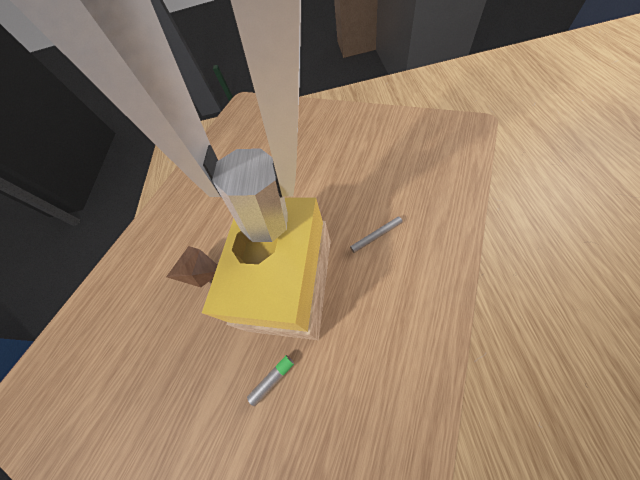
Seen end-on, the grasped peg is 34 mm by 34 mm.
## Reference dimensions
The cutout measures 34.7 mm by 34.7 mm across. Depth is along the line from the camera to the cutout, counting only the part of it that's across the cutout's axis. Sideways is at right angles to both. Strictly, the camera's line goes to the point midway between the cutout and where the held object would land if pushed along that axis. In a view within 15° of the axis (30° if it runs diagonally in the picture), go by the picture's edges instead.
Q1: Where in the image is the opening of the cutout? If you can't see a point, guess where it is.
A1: (255, 242)
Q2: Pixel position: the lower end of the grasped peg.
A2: (264, 221)
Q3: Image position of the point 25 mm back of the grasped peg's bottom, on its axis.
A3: (257, 202)
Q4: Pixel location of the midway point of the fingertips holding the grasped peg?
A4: (253, 188)
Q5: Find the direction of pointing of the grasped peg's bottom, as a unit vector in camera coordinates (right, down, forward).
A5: [-0.01, 0.46, 0.89]
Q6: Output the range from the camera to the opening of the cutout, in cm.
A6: 19.0 cm
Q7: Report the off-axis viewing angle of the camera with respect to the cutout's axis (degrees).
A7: 36.4°
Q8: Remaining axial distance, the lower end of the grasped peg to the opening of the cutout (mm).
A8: 6.7 mm
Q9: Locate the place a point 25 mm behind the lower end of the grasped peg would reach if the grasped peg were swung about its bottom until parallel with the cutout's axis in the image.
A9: (251, 201)
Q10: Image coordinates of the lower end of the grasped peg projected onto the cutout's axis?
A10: (251, 238)
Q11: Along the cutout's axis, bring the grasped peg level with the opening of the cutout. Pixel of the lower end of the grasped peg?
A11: (267, 226)
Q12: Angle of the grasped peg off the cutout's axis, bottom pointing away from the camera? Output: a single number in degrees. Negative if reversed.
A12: +6.4
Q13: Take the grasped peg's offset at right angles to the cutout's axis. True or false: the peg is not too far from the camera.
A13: False
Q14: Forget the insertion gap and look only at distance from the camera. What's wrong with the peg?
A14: Too far from the camera.
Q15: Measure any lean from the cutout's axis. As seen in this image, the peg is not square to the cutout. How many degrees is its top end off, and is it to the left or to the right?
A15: 7.0 degrees, to the right
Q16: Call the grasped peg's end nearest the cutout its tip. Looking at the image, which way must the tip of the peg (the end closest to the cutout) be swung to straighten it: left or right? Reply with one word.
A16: right
